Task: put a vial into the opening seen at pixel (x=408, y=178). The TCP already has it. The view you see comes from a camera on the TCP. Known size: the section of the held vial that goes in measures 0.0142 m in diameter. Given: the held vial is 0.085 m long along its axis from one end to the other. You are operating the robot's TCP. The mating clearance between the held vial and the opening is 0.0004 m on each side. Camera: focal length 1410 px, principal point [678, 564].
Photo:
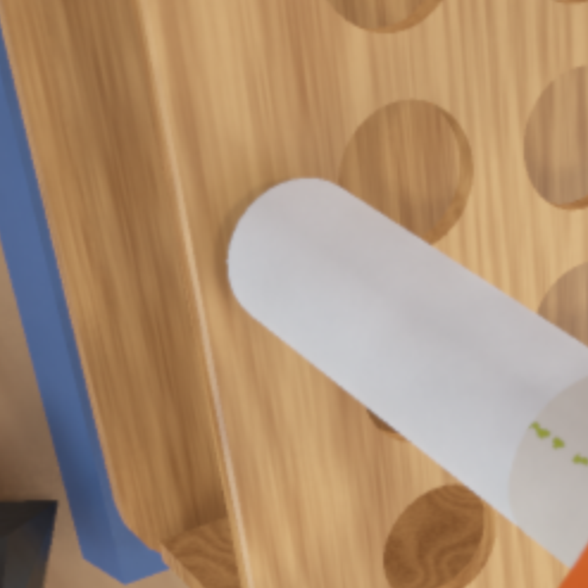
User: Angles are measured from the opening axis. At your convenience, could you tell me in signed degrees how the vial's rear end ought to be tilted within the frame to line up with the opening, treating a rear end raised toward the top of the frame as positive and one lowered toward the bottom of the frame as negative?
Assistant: +3°
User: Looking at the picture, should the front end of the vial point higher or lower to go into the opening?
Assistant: lower
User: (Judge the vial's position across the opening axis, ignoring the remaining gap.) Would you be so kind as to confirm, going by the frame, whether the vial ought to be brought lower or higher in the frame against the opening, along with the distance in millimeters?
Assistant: Higher, 11.0 mm
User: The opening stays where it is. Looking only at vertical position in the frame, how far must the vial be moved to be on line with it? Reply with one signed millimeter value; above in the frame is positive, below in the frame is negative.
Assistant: +11.0 mm
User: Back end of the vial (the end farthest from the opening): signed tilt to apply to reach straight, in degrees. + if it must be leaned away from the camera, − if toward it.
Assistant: -5°
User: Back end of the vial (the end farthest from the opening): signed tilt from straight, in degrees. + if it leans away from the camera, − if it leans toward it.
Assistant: 5°
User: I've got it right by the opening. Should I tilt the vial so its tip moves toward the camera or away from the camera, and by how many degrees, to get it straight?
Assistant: Tip away from the camera, 5°
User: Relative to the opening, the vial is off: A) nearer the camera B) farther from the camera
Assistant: A
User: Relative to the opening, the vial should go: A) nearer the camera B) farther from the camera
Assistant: B
